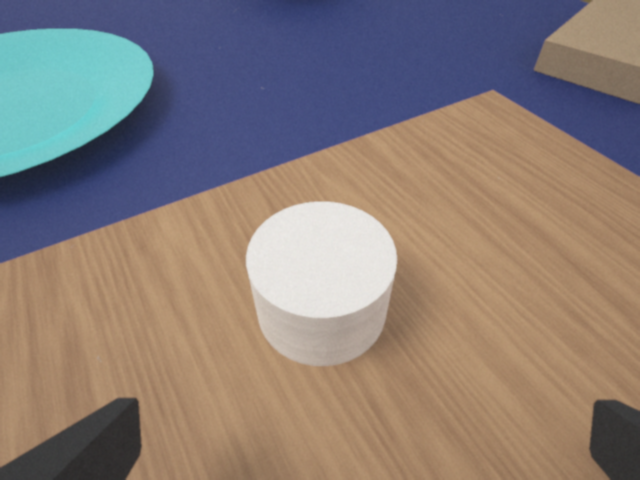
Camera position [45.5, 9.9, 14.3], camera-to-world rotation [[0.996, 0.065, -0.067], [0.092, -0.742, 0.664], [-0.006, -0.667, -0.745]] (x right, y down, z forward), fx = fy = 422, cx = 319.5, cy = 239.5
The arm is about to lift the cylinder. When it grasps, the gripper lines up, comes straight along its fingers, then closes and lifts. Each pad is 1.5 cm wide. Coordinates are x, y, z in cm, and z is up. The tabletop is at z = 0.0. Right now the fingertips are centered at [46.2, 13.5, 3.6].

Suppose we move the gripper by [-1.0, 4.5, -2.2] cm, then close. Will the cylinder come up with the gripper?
Yes.
